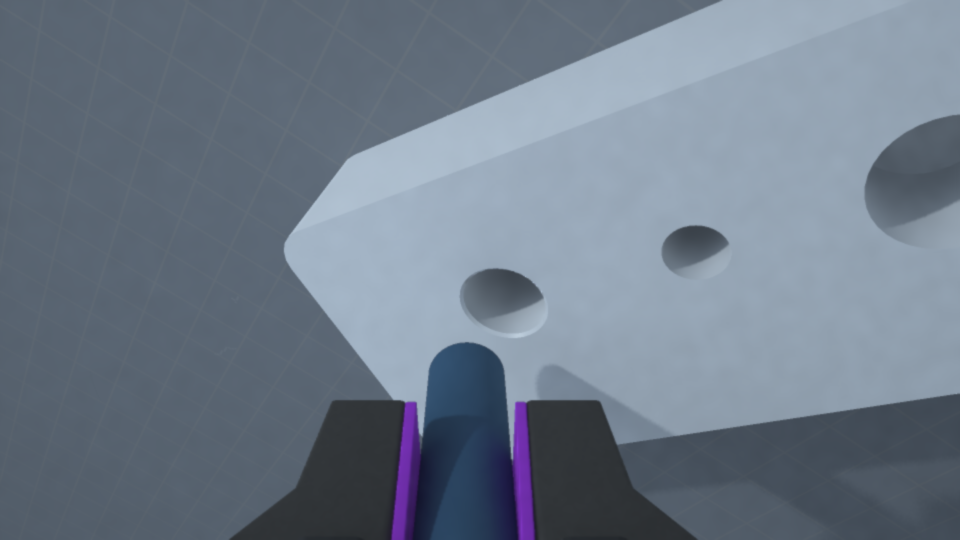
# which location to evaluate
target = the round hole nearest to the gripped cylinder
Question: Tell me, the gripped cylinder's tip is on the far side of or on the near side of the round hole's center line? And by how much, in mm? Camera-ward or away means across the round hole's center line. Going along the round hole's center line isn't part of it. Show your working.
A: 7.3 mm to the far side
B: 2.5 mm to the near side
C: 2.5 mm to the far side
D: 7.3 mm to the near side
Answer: Tip at (466,375), round hole at (503,304)
Gap along the axis ≈ 10.0 mm
Pushed straight in, it lands at (482,331)
Its miss has a component of 33.1 px to the far side
Scale that way ≈ 4.51 px/mm
Offset = 33.1 / 4.51 = 7.3 mm
Answer: A
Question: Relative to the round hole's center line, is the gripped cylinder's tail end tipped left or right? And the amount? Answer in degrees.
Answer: right, 10°
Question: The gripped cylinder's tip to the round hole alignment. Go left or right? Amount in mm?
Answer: right, 1.6 mm
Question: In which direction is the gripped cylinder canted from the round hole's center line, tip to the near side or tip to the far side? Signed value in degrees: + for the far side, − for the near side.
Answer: 19
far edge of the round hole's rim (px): (493,332)
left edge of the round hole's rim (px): (463,289)
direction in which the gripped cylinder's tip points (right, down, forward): [-0.01, -0.39, 0.92]
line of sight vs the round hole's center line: 43°
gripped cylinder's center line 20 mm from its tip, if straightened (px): (426,482)
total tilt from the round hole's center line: 22°
